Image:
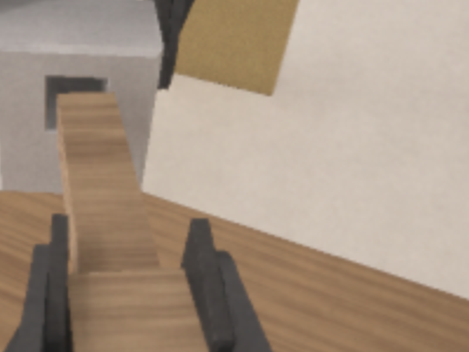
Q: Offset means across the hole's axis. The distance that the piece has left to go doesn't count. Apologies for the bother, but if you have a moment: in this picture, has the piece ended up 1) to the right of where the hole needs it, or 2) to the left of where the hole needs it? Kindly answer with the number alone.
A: 1

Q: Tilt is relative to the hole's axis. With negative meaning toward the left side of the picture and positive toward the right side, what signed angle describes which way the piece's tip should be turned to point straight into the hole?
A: +6°

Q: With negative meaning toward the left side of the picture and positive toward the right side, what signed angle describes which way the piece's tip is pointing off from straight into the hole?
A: -6°

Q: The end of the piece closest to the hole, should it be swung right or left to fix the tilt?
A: It should be swung right.
